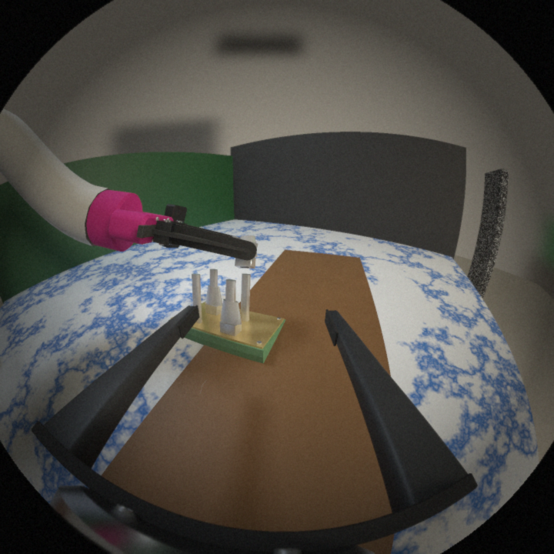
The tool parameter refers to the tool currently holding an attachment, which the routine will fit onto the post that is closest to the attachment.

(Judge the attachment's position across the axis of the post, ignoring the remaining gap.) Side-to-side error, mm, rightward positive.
-1.7 mm
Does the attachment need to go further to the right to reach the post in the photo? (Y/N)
Y
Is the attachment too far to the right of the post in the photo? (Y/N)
N
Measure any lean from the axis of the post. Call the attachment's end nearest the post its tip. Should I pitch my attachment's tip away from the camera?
Yes.
